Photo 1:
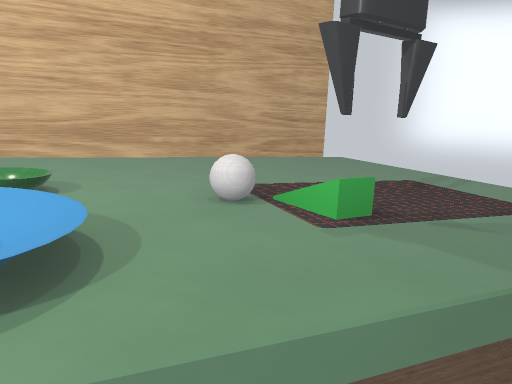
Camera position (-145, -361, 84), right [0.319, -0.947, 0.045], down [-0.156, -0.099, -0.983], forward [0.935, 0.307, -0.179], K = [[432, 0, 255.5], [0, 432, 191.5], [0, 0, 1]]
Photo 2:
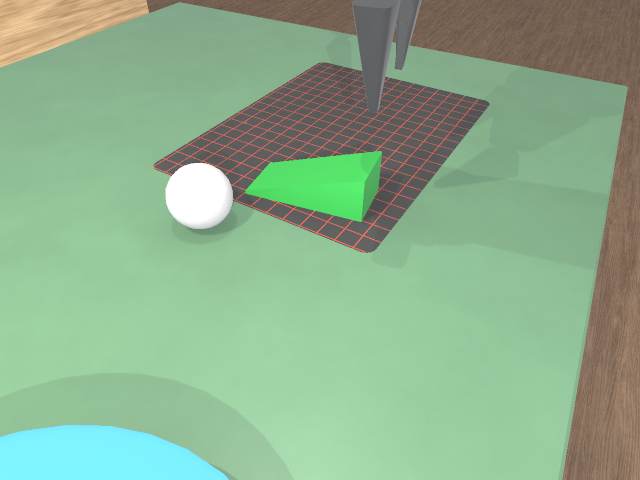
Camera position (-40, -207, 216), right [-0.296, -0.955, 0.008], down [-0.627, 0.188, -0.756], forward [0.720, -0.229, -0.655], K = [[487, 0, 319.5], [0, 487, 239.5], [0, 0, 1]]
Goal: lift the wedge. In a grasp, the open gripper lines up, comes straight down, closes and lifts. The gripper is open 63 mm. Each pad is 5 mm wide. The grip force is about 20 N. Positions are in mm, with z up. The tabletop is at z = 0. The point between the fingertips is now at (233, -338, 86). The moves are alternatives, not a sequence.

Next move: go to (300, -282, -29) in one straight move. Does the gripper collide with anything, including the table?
Yes

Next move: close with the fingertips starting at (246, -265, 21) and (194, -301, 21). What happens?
The fingers miss it, and close on air.

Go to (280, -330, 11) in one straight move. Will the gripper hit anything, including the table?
Yes.

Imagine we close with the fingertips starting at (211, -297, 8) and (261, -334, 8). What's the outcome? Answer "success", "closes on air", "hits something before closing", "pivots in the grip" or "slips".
success

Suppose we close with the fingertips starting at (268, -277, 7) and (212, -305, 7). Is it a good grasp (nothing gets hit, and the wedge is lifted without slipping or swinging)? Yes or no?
No

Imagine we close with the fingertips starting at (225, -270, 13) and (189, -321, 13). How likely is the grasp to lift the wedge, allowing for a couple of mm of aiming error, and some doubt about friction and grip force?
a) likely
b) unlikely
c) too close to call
b

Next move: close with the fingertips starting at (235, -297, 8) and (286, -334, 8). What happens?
A finger hits the wedge on the way in.

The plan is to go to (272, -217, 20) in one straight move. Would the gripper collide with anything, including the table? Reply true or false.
true

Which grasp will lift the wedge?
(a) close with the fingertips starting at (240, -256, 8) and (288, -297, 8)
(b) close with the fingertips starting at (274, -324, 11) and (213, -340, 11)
(a)

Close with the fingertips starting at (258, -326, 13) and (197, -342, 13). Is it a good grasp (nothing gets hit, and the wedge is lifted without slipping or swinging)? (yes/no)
no

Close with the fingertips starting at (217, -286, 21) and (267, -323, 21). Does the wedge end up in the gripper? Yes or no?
Yes
